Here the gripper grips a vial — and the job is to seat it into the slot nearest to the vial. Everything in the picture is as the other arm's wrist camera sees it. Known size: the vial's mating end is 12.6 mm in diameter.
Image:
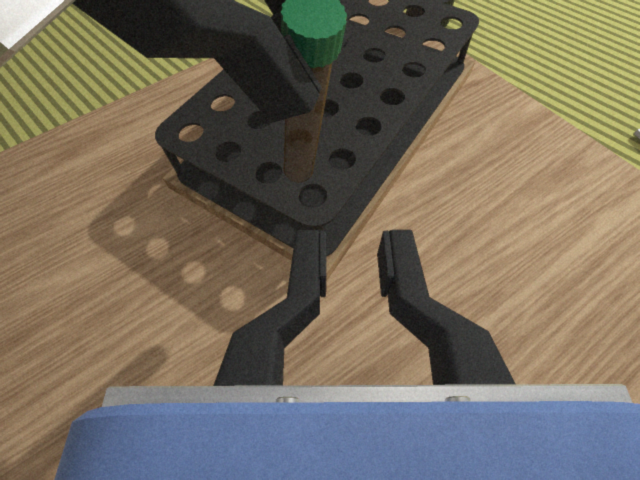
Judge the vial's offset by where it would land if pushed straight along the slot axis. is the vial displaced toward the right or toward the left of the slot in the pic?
toward the left

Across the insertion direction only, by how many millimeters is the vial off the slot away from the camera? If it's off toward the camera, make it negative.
-5 mm

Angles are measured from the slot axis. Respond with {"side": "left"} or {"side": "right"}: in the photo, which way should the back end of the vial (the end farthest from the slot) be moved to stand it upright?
{"side": "left"}

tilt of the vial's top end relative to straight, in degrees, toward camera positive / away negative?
+11°

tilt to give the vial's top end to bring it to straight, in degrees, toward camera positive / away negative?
-11°
